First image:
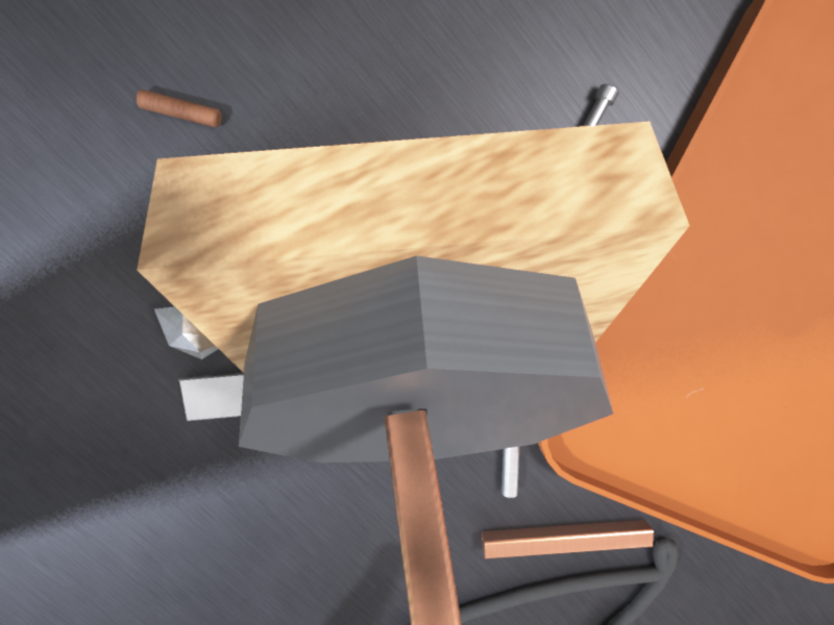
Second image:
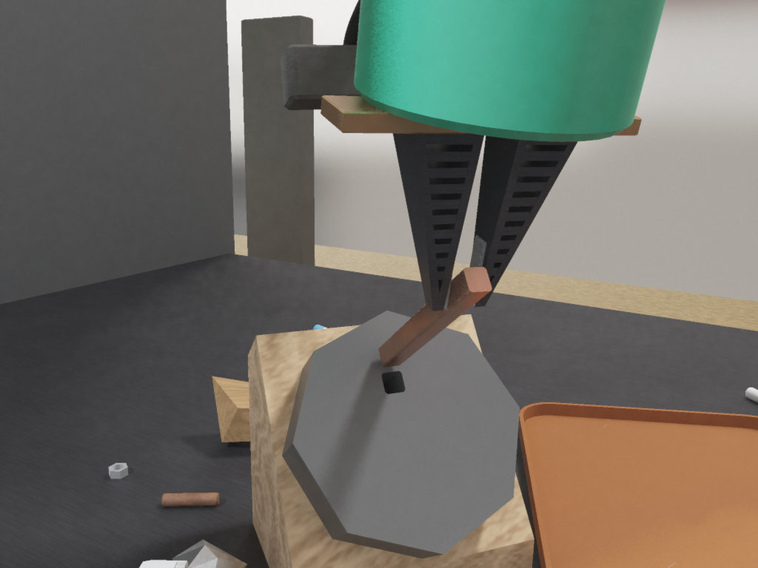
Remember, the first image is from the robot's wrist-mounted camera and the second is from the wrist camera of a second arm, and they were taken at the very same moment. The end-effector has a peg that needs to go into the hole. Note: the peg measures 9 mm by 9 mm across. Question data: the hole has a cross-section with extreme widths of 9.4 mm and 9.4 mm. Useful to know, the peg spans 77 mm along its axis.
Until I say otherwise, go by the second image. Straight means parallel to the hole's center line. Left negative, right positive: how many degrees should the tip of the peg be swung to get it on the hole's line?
4°

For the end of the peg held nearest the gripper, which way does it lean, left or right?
right

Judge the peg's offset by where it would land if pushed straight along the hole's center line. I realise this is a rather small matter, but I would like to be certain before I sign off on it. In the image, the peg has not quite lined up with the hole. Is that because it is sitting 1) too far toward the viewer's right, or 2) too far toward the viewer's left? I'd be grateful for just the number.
2

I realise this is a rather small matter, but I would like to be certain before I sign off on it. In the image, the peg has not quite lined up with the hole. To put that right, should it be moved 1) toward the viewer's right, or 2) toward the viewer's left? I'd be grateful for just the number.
1

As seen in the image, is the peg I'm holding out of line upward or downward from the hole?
upward

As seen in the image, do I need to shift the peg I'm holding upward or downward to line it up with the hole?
downward
